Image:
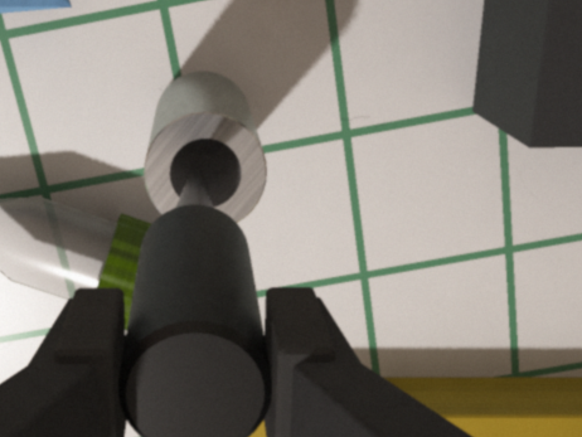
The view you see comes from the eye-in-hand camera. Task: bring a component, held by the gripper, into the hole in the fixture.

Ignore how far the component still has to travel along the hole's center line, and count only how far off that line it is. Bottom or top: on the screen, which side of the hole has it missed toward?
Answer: top
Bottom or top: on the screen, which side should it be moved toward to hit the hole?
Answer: bottom
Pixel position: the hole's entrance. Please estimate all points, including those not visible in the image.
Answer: (205, 173)
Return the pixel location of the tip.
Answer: (194, 174)
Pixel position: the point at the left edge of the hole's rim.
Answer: (169, 174)
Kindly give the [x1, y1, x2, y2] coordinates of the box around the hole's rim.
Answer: [169, 138, 241, 208]
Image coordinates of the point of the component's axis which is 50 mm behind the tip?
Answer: (194, 255)
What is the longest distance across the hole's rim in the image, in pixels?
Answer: 72 px
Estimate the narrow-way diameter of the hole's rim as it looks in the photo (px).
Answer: 69 px
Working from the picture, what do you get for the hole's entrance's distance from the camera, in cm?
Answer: 18.8 cm
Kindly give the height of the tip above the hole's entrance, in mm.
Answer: 4.3 mm
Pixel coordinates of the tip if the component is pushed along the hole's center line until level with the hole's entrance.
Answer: (194, 169)
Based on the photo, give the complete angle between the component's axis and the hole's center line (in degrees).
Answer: 0°
